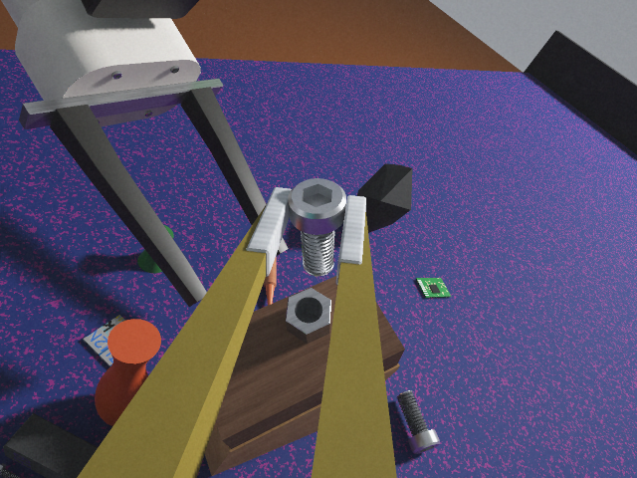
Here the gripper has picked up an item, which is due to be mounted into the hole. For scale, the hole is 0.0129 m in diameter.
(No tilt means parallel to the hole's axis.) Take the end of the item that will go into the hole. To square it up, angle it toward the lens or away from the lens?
Away from the lens
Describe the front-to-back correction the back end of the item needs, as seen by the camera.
Leaning toward the camera
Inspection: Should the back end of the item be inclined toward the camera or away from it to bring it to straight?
The back end should be inclined 8° toward the camera.
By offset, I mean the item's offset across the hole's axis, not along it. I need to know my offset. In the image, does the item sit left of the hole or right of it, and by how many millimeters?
Right of it, 4 mm
